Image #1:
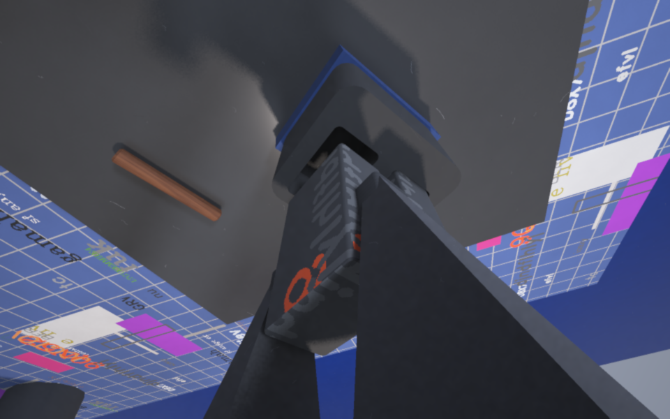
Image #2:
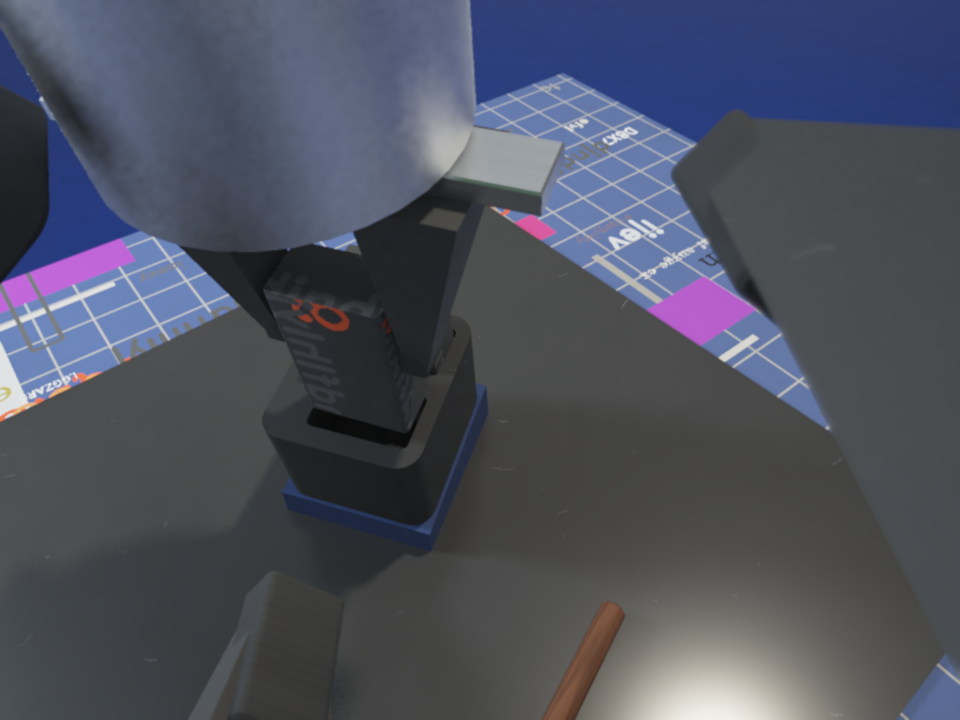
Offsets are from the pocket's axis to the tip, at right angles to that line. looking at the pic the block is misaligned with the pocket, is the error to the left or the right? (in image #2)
to the right
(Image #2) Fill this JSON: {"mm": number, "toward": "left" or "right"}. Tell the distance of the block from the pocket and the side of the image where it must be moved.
{"mm": 3, "toward": "left"}
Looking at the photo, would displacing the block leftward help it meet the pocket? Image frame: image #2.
Yes
